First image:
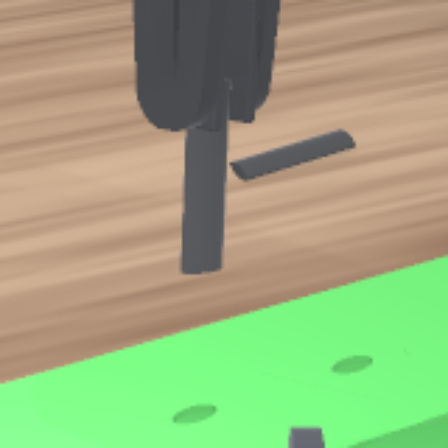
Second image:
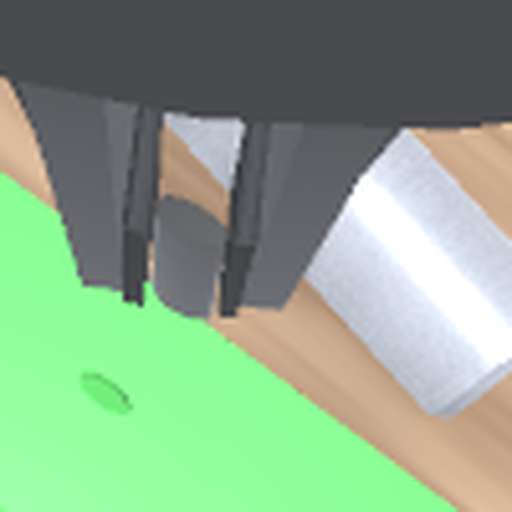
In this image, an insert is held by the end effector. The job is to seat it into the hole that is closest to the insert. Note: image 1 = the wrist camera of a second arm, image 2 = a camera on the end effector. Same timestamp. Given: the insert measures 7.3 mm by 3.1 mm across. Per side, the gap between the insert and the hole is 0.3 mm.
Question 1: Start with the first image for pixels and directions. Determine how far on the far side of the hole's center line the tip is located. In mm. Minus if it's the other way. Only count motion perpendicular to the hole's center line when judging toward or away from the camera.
+0.2
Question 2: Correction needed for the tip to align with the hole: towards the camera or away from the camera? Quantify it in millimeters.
towards, 0.2 mm
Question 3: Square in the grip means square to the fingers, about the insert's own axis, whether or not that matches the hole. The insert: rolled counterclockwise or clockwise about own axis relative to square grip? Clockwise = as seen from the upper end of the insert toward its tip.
clockwise
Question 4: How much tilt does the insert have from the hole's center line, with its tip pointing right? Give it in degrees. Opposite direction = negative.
0
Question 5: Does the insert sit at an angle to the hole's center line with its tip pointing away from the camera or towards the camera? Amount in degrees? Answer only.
towards, 20°
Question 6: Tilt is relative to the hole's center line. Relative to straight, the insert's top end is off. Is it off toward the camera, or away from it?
away
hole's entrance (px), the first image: [194, 414]
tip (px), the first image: [201, 270]
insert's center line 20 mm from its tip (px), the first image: [206, 144]
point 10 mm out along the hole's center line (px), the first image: [196, 368]
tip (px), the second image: [181, 300]
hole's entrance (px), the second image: [105, 392]
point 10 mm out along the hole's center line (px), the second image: [129, 365]
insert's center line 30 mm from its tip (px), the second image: [191, 220]
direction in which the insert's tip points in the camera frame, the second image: [-0.04, 0.23, 0.97]
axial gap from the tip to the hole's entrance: 29.9 mm
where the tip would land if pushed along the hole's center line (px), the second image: [103, 392]
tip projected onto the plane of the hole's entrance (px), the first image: [195, 413]
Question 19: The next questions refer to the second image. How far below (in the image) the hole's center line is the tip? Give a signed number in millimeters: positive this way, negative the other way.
0.0
